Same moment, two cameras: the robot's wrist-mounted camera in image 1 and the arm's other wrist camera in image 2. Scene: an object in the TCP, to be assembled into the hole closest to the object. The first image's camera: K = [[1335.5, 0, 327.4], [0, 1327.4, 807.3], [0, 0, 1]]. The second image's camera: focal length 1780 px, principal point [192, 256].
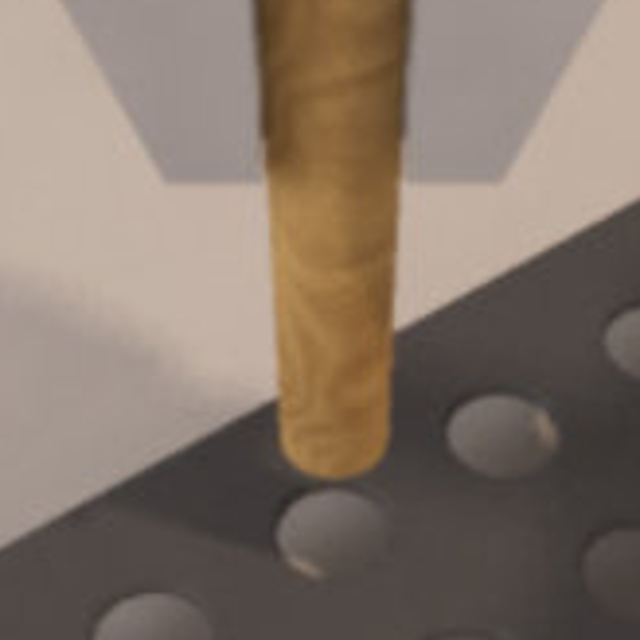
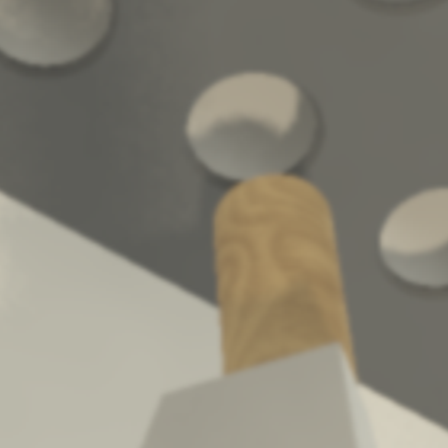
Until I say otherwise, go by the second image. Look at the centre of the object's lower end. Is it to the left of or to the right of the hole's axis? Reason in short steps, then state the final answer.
Tip at [272, 223], hole at [252, 133]
Gap along the axis ≈ 18.6 mm
Pushed straight in, it lands at [262, 131]
Its miss has a component of 9.7 px to the right
Scale that way ≈ 8.84 px/mm
Offset = 9.7 / 8.84 = 1.1 mm
Final answer: right
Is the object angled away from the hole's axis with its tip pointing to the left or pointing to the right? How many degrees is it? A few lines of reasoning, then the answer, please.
Tip at [272, 223]
20 mm back along its center line: [285, 342]
If it were straight, that would be at [286, 342]
The difference has a component of 0.7 px to the left
At about 10.48 px/mm, that's 0.7 / 10.48 = 0.1 mm
Its rear end leans asin(0.1 / 20) = 0° that way
Final answer: 0°
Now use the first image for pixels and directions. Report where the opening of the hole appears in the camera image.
[334, 528]
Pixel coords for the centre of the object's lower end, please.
[334, 436]
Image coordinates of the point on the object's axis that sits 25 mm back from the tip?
[333, 263]
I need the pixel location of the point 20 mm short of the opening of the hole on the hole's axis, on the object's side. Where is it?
[334, 420]
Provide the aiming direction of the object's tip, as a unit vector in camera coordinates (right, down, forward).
[0.01, 0.43, 0.90]
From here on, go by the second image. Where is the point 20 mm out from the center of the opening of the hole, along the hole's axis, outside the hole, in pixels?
[263, 234]
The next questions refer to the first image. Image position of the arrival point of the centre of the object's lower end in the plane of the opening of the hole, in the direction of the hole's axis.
[334, 535]
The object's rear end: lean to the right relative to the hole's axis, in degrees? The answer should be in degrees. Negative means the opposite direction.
0
